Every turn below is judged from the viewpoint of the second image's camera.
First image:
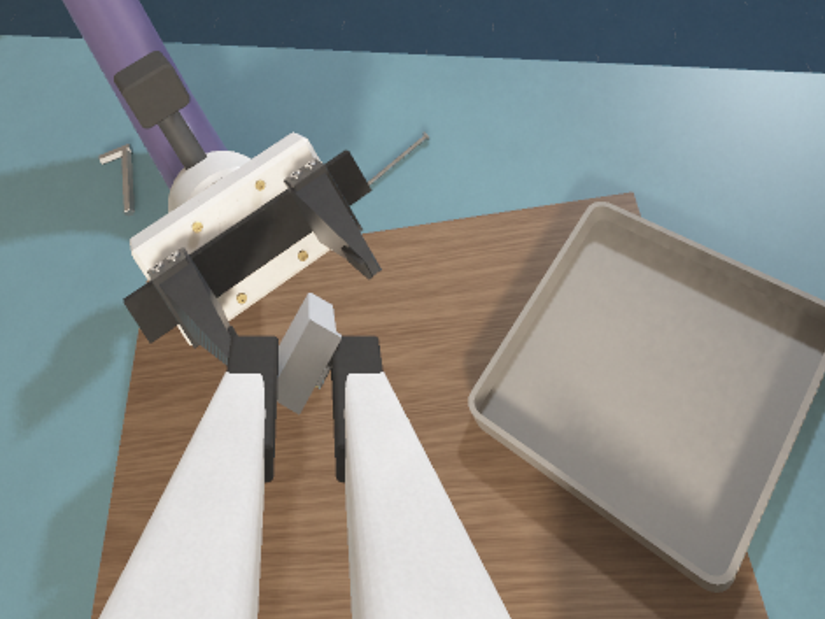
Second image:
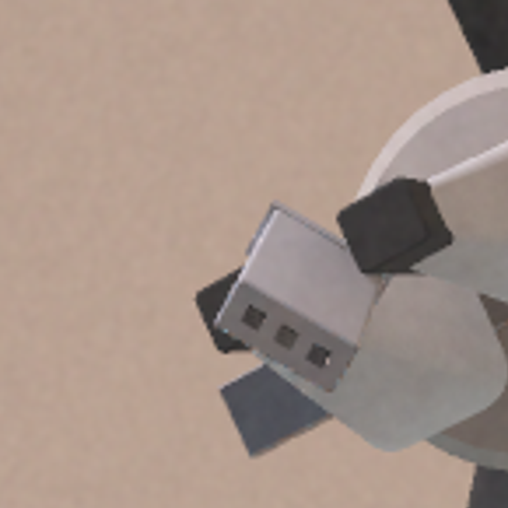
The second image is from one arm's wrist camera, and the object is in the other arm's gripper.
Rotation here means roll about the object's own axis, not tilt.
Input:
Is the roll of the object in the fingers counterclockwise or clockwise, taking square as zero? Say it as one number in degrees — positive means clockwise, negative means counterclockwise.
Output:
-29.6
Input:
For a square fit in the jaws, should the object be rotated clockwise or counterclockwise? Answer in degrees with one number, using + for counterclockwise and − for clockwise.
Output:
-29.6
